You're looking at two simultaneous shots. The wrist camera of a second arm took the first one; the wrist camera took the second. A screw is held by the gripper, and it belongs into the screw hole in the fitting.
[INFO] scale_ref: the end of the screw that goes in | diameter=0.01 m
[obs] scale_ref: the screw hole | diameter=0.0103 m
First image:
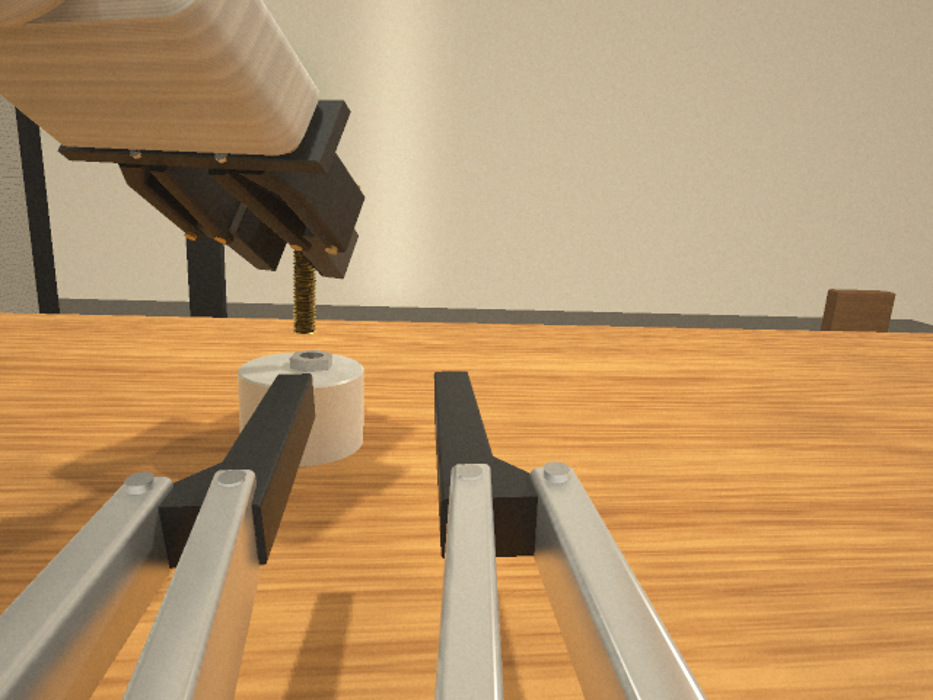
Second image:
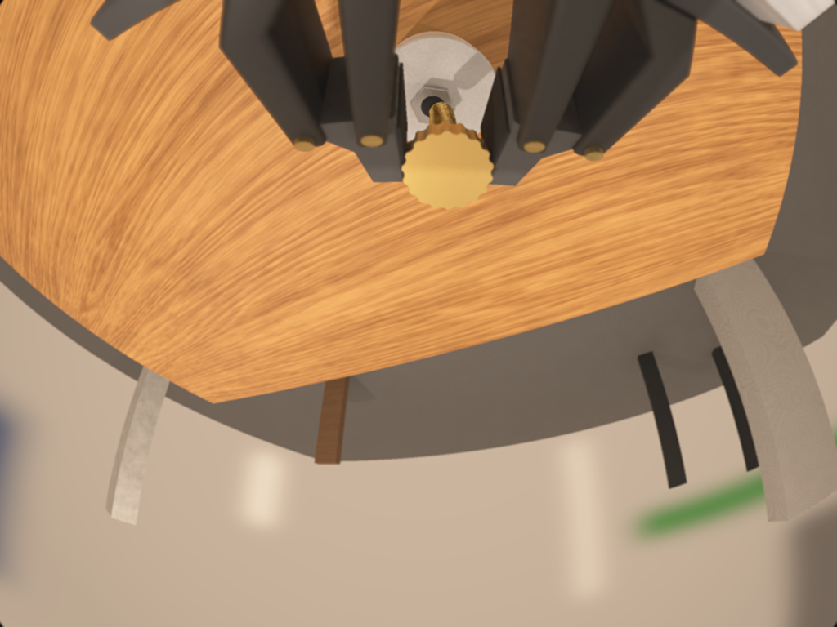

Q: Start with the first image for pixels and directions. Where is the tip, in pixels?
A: (304, 332)

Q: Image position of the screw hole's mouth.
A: (311, 355)

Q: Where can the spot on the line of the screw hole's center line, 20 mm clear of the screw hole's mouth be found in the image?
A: (311, 310)

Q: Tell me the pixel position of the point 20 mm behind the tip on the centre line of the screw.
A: (304, 287)

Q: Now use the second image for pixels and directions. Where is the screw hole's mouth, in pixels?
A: (432, 106)

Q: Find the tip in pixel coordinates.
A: (441, 113)

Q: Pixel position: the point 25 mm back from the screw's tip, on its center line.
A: (444, 135)

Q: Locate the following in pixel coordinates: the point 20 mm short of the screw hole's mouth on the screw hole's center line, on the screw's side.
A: (434, 121)

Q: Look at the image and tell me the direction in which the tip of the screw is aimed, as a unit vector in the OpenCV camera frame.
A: [0.03, -0.80, 0.60]

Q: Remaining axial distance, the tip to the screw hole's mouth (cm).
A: 1.0 cm

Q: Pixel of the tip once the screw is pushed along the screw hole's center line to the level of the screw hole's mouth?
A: (440, 106)

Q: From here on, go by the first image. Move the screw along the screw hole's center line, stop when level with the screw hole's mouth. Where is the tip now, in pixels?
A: (304, 354)

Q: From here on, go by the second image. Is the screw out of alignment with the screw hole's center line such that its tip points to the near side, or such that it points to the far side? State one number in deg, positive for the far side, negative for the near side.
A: 0
